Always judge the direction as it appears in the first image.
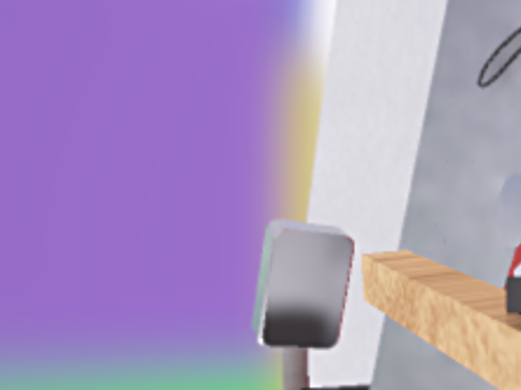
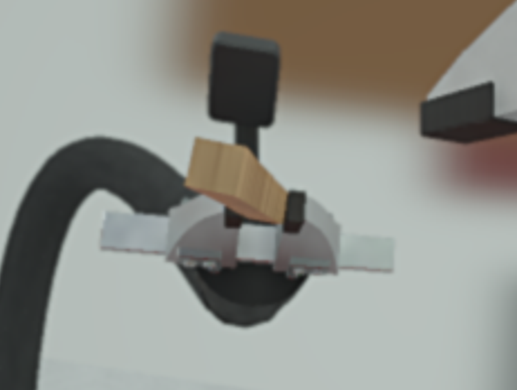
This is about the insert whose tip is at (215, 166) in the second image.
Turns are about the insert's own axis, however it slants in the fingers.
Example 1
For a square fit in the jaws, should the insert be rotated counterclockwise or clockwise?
Clockwise
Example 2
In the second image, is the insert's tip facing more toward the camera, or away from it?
Toward
